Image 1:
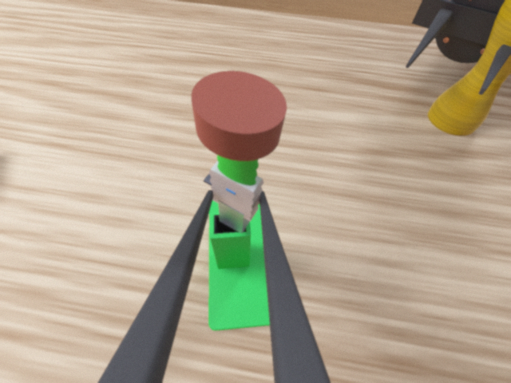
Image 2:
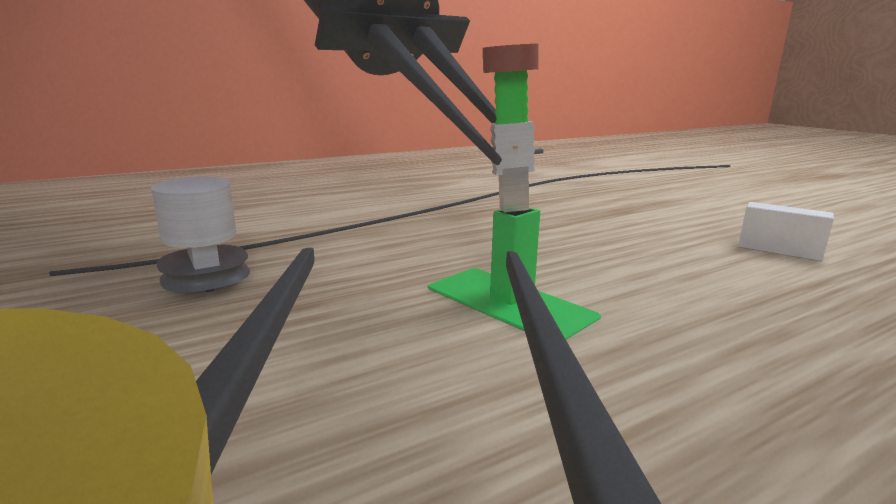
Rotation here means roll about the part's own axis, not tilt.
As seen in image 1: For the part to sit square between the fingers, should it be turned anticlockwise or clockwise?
anticlockwise
